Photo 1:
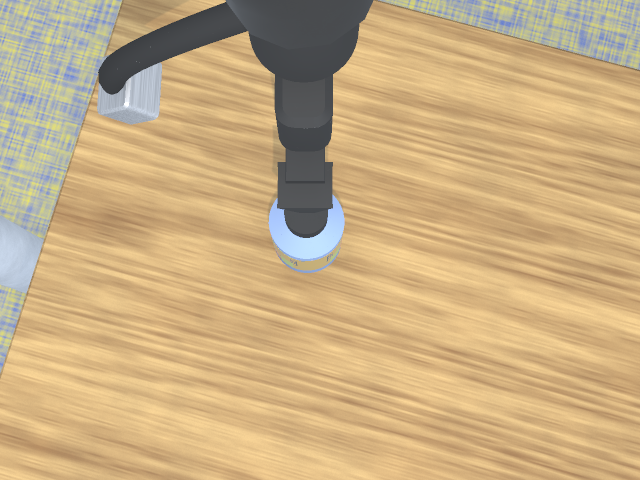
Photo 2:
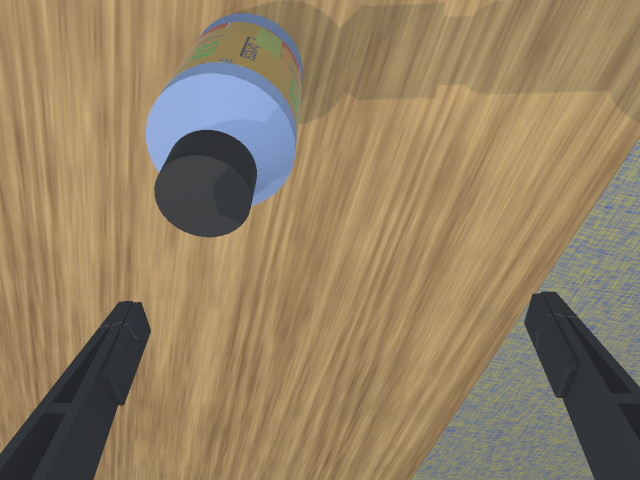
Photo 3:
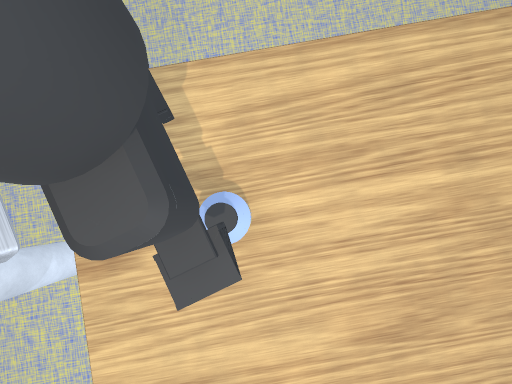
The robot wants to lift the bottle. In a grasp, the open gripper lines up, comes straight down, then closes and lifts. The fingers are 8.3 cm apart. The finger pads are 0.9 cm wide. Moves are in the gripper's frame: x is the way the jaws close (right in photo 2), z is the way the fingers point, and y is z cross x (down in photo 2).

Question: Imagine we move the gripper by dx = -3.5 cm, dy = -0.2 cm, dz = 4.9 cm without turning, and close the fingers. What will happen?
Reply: It's held firmly, and lifts cleanly.

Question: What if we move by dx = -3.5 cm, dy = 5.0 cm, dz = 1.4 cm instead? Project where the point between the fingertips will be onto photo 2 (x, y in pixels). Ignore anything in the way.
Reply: [222, 400]

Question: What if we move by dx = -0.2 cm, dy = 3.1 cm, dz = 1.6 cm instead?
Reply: [329, 349]
